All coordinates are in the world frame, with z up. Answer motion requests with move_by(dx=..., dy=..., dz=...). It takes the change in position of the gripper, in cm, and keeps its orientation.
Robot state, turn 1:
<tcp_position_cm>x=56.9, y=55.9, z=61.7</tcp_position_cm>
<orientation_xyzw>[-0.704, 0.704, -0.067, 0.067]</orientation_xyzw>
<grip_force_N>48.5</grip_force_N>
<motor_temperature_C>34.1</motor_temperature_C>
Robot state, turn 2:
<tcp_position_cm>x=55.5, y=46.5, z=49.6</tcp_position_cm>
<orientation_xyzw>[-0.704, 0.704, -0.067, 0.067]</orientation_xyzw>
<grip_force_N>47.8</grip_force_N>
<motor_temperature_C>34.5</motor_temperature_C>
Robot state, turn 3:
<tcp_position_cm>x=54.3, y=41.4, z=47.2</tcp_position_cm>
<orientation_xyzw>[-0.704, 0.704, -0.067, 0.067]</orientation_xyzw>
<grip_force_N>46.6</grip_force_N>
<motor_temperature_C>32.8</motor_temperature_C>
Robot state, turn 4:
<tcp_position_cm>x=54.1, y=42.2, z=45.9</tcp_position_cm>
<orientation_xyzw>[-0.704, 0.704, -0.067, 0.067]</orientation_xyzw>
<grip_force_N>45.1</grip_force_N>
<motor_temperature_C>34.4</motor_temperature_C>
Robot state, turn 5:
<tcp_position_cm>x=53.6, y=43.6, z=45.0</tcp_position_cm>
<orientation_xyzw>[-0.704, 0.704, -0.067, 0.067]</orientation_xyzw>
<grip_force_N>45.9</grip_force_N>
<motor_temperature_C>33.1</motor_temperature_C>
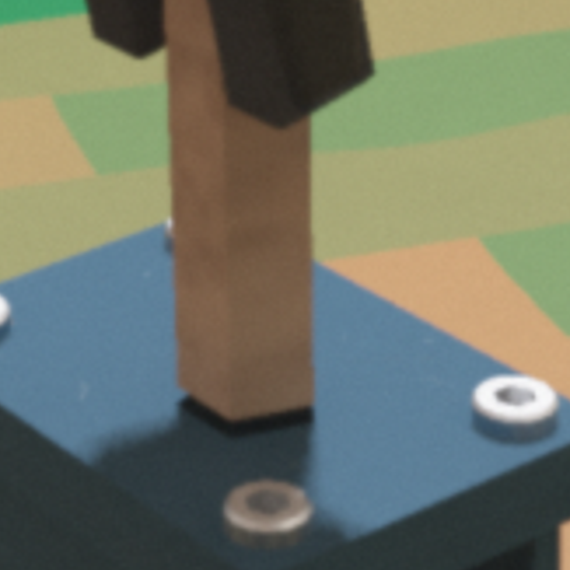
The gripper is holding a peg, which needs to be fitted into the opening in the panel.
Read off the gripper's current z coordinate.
45.0

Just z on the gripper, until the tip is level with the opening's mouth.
move_by(dx=0.0, dy=0.0, dz=-0.2)
